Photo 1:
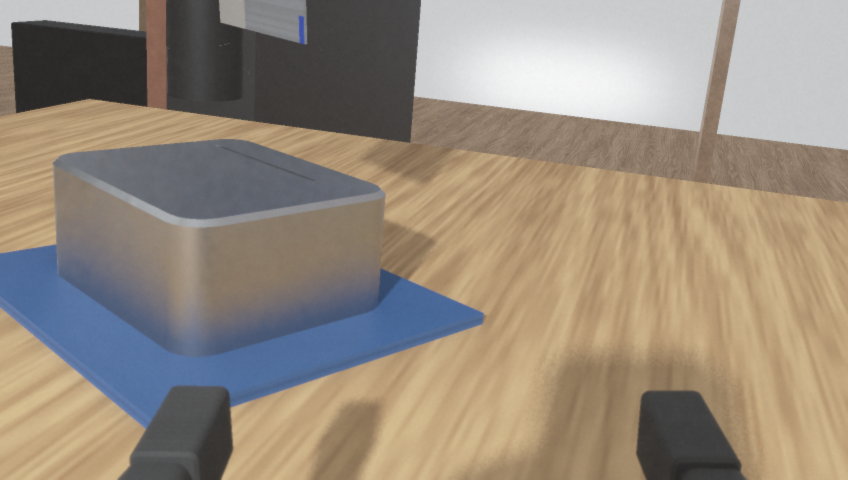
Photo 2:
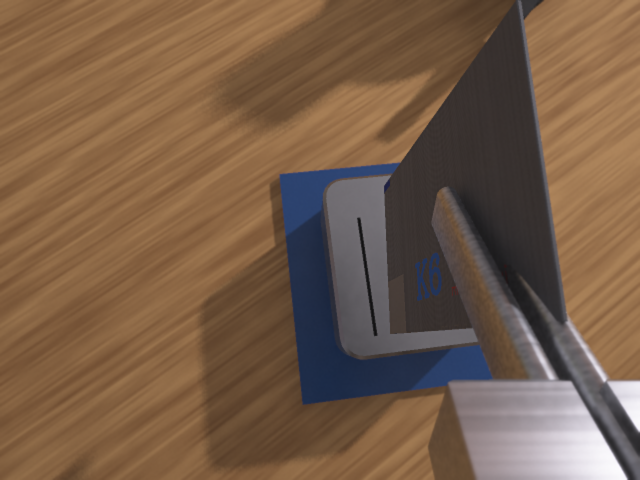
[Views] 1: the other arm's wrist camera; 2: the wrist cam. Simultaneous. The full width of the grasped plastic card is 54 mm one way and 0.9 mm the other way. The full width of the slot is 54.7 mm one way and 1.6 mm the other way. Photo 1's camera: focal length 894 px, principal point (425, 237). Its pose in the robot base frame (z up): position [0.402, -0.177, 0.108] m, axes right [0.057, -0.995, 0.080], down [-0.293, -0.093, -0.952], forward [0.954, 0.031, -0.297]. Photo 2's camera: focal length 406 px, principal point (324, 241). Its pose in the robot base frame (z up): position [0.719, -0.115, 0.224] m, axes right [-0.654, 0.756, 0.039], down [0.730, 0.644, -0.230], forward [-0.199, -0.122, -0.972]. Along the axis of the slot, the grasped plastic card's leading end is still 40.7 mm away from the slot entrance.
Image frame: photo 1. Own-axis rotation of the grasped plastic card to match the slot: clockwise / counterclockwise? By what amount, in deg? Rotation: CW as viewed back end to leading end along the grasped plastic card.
counterclockwise, 7°
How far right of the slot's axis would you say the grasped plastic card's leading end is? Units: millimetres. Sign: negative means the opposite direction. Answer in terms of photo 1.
-1
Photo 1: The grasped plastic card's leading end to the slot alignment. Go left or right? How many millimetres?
right, 1 mm
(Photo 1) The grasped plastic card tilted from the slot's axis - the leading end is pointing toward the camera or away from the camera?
away
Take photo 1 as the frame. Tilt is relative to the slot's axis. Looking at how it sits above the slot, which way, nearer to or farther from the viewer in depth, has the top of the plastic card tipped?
Toward the viewer
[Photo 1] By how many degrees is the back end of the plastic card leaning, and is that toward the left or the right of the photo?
4°, toward the left.
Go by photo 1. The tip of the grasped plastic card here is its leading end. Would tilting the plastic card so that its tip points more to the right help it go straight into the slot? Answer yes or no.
no
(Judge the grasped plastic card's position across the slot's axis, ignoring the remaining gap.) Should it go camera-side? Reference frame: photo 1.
No.
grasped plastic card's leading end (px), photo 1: (260, 32)
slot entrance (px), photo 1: (262, 161)
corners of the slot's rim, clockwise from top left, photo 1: (215, 145), (219, 145), (315, 180), (310, 180)
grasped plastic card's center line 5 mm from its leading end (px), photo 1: (260, 16)
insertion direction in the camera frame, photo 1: [-0.08, 0.95, 0.30]
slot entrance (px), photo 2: (366, 274)
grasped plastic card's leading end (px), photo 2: (388, 256)
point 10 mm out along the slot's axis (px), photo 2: (370, 271)
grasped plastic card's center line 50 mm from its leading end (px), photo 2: (445, 214)
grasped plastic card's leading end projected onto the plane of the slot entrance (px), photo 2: (370, 274)
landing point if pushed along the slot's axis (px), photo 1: (257, 162)
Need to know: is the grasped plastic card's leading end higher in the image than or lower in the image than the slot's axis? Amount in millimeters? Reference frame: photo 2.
0 mm
